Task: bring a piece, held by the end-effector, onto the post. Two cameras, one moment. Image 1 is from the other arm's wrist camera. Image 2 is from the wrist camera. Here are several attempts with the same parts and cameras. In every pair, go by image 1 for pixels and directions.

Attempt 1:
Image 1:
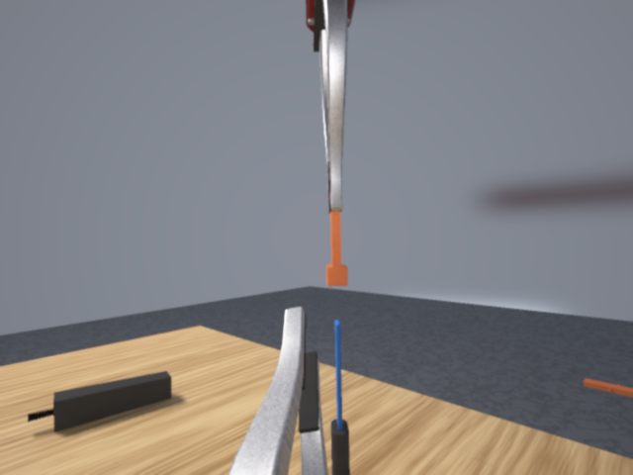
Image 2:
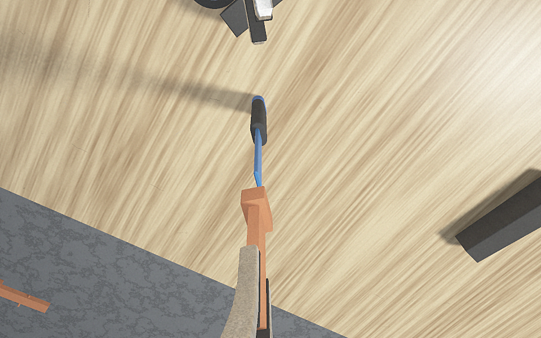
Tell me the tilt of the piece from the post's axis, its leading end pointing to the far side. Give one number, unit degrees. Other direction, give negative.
0
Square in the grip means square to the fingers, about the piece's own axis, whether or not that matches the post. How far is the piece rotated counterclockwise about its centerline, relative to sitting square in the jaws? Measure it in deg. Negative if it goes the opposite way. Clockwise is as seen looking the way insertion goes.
0
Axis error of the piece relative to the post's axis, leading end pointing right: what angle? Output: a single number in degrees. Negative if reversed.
0
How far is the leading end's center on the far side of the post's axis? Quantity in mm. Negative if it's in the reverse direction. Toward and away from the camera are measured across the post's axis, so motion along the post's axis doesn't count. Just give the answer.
0.0
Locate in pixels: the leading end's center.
(336, 283)

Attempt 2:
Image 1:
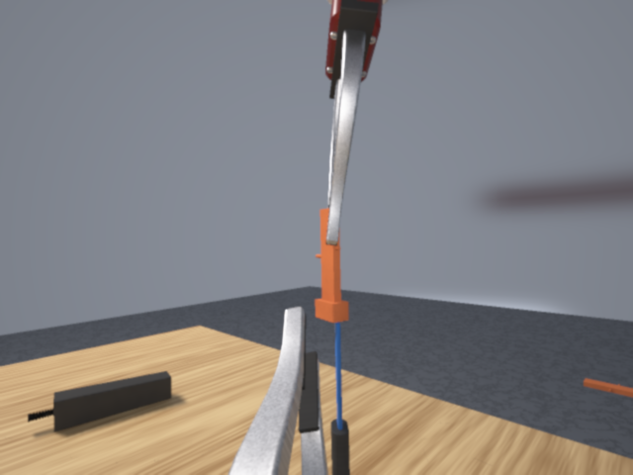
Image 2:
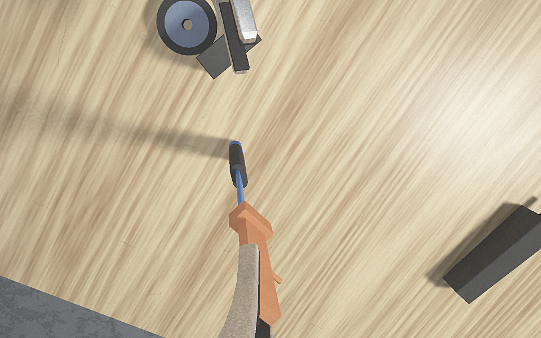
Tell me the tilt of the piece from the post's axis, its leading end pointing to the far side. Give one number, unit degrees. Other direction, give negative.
0
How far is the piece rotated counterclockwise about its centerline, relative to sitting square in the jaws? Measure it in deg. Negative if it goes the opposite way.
+30
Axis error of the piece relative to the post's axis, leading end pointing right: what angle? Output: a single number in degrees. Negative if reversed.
0
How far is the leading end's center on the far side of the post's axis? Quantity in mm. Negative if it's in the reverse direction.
-0.4
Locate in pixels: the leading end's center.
(331, 318)

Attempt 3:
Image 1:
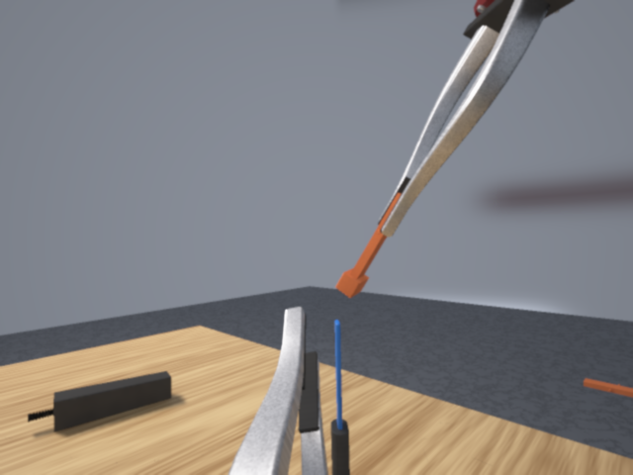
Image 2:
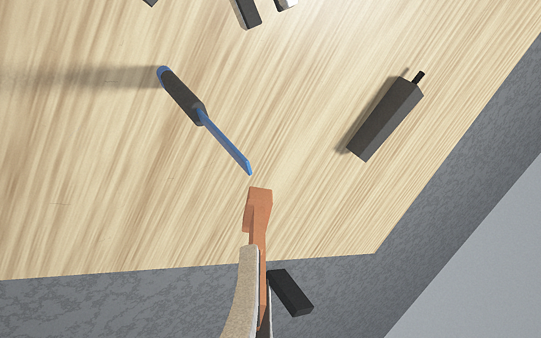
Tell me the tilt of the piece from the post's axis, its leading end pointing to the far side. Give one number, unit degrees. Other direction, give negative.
+17
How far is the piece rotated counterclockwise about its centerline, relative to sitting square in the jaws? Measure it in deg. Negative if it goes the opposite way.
-24
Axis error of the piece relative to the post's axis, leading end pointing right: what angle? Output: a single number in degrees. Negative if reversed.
-29
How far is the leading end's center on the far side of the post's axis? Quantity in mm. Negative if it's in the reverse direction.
+6.0
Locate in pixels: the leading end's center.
(348, 289)

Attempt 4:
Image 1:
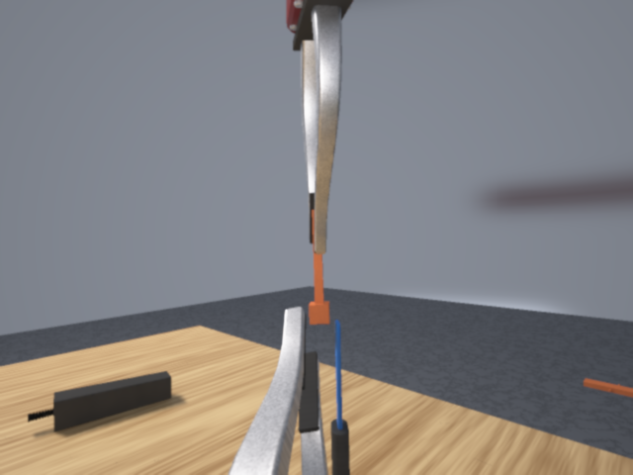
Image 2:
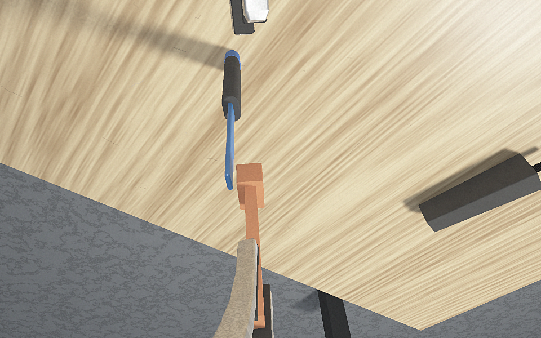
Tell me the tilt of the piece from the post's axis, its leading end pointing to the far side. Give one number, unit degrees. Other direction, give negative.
-5
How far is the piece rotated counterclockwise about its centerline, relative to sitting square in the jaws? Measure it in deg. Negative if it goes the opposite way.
-10
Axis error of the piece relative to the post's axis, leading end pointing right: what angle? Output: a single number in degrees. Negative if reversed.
+1
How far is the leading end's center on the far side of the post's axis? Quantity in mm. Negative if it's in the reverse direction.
-3.7
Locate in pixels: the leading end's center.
(320, 321)
